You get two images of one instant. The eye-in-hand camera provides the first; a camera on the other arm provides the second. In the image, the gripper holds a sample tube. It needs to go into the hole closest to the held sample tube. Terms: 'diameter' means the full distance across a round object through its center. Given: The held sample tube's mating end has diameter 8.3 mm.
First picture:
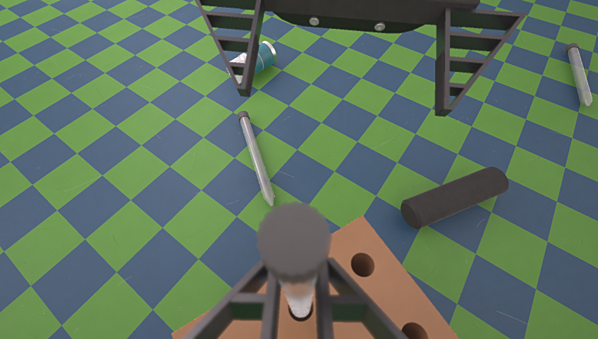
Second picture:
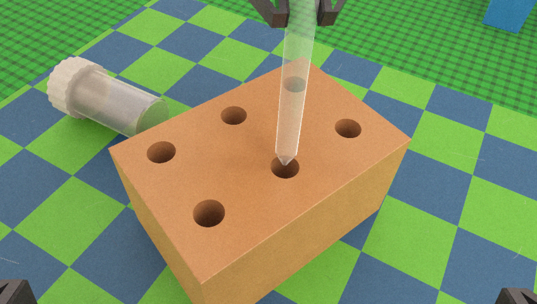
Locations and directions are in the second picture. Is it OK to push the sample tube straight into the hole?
Yes. It's lined up and straight, so push it straight in.
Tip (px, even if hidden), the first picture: (300, 308)
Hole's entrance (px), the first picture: (300, 306)
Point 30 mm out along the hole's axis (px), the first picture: (300, 297)
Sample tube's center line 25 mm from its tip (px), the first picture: (300, 301)
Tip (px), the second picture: (284, 163)
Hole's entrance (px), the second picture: (284, 166)
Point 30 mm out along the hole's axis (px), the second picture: (290, 112)
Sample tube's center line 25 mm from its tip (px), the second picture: (289, 118)
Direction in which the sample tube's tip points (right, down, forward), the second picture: [-0.04, 0.64, 0.77]
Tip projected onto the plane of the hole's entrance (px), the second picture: (284, 165)
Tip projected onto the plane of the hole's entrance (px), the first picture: (300, 308)
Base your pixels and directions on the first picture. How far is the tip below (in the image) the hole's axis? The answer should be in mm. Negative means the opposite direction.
0.6
